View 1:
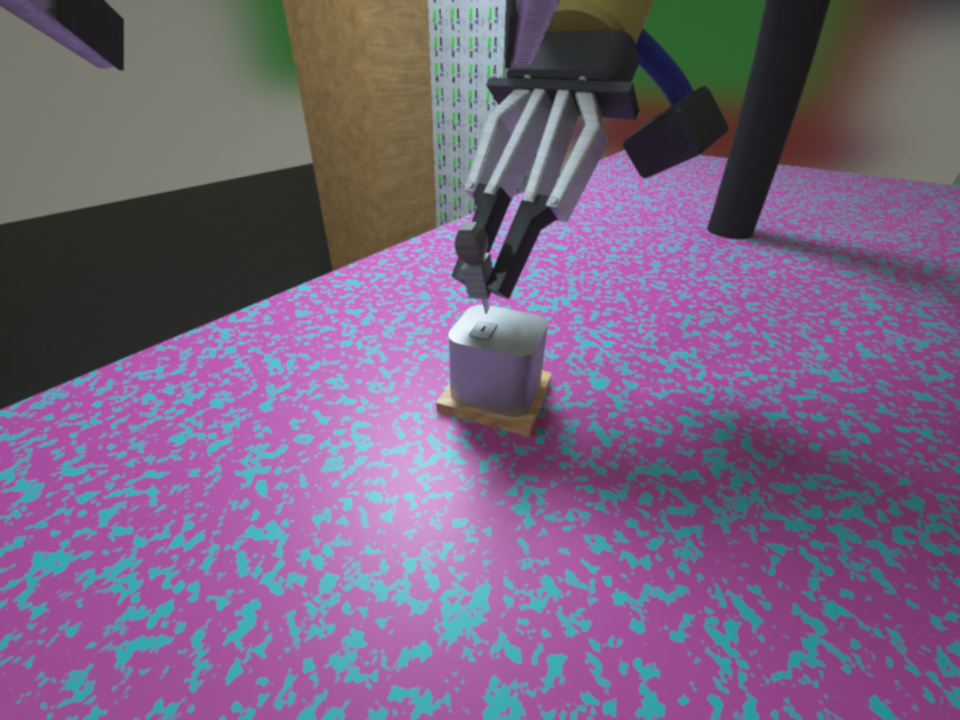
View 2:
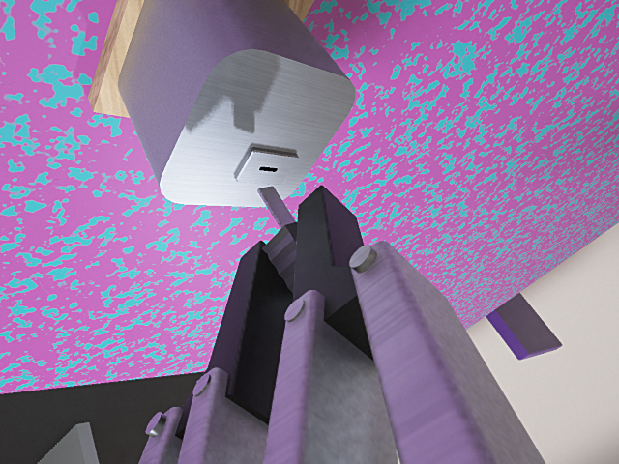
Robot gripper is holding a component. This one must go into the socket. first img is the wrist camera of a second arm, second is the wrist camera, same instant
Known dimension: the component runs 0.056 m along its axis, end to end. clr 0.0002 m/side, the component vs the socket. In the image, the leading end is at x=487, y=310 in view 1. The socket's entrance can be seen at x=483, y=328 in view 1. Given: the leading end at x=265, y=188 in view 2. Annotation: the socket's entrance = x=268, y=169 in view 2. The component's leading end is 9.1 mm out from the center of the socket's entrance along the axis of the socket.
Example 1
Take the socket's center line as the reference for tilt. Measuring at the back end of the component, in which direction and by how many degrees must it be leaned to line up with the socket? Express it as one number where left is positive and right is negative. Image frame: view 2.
+2°
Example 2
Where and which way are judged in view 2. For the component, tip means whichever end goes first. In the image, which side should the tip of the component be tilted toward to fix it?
Right
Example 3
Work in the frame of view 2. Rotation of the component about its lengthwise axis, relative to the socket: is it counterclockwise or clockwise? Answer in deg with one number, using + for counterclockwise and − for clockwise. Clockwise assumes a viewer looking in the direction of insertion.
1
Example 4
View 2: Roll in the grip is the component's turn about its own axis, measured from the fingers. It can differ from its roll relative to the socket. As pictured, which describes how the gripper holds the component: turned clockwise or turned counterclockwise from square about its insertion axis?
It's held turned counterclockwise from square.
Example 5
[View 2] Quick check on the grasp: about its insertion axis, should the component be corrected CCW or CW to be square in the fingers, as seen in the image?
CW
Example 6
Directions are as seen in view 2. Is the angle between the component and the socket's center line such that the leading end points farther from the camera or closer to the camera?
closer
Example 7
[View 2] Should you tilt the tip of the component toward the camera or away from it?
away
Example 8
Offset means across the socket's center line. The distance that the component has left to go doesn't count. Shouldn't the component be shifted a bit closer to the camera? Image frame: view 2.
No
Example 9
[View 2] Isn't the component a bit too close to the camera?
Yes
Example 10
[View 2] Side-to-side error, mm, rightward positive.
-3.8 mm
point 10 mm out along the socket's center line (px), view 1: x=483, y=314
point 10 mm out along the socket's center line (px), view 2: x=282, y=192
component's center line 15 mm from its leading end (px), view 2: x=291, y=230
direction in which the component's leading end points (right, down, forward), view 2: [-0.53, -0.82, 0.22]
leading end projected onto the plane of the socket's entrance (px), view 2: x=252, y=167
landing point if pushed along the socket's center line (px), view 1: x=486, y=323
